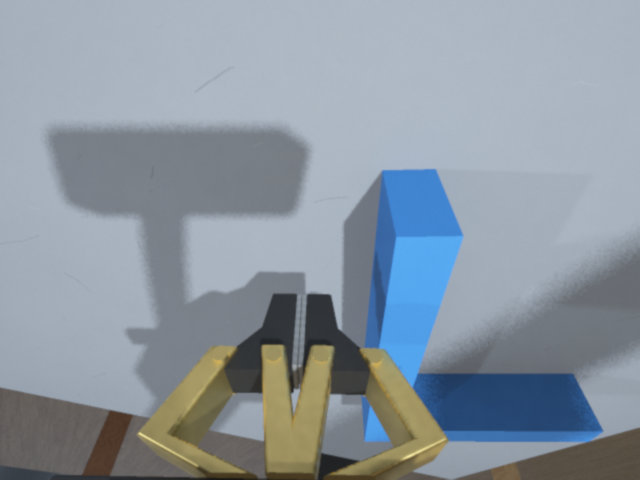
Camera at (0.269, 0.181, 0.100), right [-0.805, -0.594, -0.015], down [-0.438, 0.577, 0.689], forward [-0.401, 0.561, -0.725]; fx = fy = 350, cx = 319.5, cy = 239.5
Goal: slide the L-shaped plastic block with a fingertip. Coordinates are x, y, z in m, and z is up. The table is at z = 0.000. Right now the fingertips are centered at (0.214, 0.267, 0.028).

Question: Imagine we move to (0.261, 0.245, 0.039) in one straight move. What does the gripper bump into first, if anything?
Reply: Nothing

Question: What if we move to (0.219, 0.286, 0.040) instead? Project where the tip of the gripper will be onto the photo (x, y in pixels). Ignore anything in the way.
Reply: (257, 357)

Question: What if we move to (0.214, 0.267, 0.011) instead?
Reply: (304, 270)

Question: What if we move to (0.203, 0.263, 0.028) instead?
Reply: (333, 314)

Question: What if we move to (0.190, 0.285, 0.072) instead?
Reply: (325, 476)

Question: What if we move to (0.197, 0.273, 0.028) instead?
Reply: (329, 330)
